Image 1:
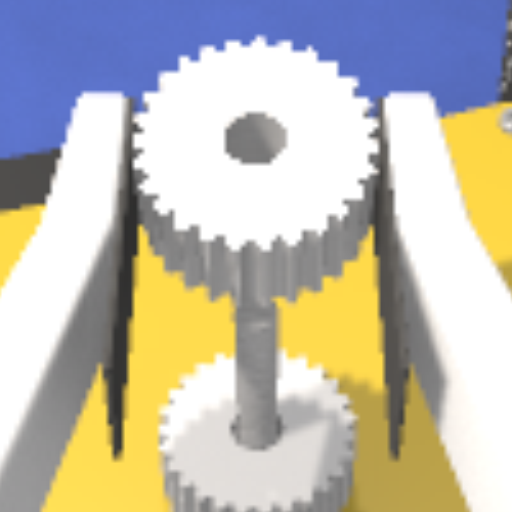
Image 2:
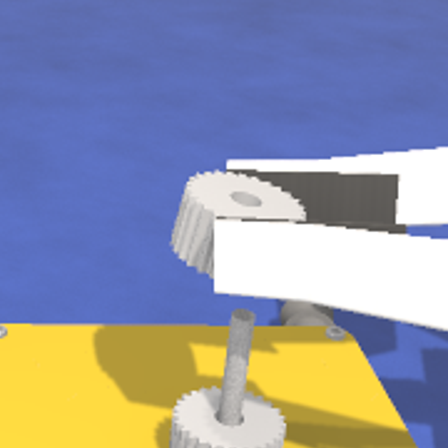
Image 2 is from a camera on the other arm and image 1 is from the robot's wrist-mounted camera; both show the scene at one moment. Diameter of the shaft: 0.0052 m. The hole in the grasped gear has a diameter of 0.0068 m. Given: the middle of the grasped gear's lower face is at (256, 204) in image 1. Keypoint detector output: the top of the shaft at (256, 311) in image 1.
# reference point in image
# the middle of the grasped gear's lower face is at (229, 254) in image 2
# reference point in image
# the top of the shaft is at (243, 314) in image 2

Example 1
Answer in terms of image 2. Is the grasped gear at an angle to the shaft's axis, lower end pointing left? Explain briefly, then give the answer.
Lower end at (229, 254)
10 mm back along its center line: (241, 214)
If it were straight, that would be at (234, 212)
The difference has a component of 7.2 px right
At about 4.77 px/mm, that's 7.2 / 4.77 = 1.5 mm
Its tail end leans asin(1.5 / 10) = 9° that way, so its lower end points left
So: Yes
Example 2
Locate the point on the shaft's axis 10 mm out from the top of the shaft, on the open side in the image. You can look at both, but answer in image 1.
(255, 260)
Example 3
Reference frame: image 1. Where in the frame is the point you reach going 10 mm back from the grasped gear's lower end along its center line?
(255, 157)
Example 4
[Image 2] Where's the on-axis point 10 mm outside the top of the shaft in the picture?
(249, 274)
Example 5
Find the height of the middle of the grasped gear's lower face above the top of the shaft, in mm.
14.1
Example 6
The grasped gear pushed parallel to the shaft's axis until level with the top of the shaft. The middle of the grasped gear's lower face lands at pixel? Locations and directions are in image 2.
(221, 311)
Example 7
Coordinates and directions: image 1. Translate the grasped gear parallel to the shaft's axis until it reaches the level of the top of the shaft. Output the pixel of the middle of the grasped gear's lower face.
(257, 278)
